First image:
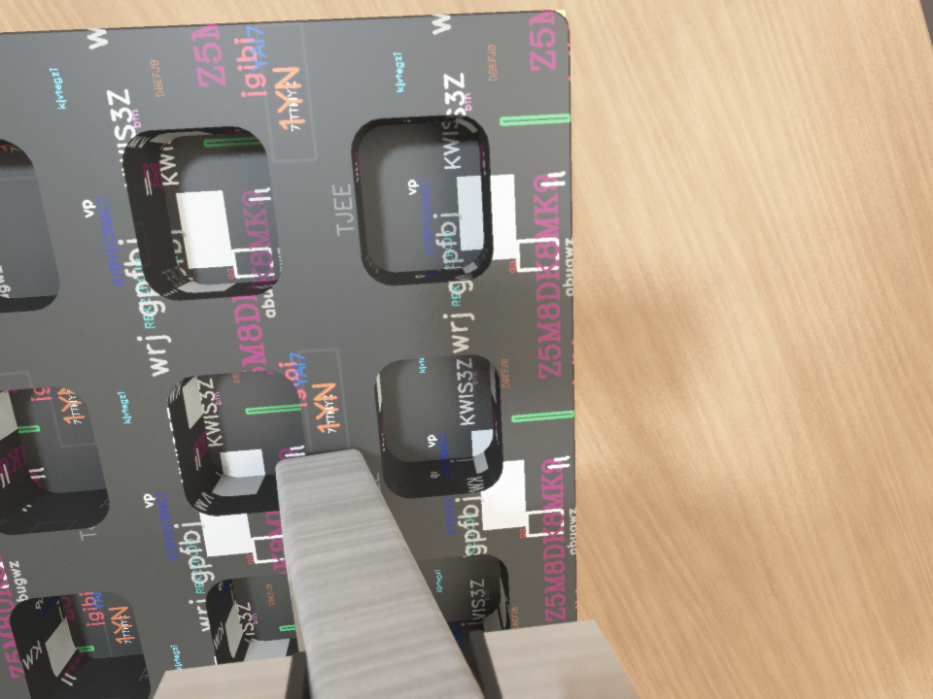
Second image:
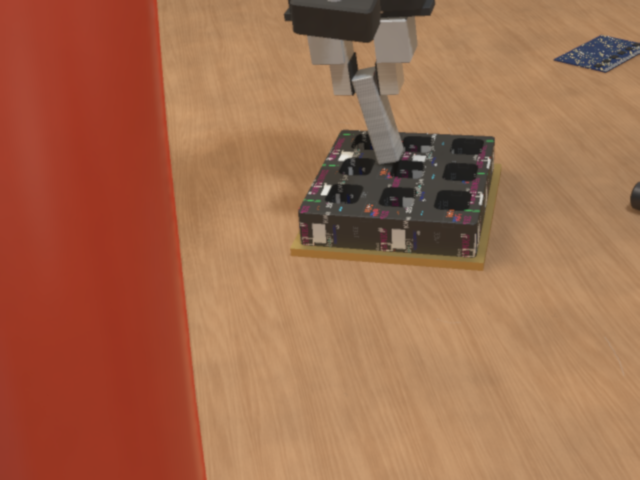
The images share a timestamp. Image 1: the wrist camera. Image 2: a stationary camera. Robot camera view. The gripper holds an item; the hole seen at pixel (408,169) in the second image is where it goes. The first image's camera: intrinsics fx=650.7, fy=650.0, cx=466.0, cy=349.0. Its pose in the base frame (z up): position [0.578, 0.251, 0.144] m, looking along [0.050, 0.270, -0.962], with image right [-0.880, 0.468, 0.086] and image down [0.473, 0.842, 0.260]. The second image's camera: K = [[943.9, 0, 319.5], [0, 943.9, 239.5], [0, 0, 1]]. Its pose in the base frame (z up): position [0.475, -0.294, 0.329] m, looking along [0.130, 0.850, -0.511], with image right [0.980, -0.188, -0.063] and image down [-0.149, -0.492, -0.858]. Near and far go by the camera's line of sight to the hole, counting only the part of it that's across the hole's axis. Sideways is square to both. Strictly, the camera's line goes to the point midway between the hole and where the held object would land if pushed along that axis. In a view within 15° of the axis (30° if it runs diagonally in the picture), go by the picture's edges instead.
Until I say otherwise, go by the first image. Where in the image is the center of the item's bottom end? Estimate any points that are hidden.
(322, 503)

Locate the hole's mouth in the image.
(241, 445)

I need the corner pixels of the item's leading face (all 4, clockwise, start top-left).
(278, 462), (357, 449), (364, 542), (287, 557)

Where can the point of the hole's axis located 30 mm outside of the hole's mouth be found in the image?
(187, 533)

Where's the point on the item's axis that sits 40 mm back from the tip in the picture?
(364, 641)

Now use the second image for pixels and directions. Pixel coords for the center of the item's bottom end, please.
(391, 156)

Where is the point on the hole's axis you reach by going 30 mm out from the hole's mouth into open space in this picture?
(407, 129)

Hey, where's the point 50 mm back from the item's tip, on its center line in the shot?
(371, 92)

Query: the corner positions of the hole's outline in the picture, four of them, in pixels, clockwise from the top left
(395, 159), (427, 161), (421, 179), (388, 177)

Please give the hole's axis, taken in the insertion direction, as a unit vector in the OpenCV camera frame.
[0.06, 0.86, 0.51]

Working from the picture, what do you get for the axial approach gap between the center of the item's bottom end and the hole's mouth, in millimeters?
3.2 mm

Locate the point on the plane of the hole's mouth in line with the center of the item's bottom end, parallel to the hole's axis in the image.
(391, 160)

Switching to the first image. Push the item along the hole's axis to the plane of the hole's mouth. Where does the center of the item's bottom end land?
(324, 495)

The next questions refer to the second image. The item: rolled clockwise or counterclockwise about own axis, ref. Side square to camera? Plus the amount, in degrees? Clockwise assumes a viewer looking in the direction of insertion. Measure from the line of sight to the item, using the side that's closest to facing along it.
Clockwise, 19°

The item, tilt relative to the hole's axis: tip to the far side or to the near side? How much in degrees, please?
Near side, 2°

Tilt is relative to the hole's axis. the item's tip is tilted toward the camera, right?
yes

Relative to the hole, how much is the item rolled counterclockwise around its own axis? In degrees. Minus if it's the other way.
-2

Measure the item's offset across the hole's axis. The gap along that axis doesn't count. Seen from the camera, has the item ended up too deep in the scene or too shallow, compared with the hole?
Too deep

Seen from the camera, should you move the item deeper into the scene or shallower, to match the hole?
Shallower

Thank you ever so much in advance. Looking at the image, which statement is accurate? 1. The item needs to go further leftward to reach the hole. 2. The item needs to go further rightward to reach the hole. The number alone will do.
2

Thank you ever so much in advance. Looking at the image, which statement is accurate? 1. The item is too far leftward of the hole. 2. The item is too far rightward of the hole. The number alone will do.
1

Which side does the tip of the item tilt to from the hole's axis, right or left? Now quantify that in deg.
Right, 15°

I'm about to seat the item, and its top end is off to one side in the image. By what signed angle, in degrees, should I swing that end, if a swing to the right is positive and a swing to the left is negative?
15°

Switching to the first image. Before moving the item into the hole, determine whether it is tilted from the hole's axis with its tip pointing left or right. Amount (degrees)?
Left, 13°

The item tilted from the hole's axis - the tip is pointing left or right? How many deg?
Left, 13°
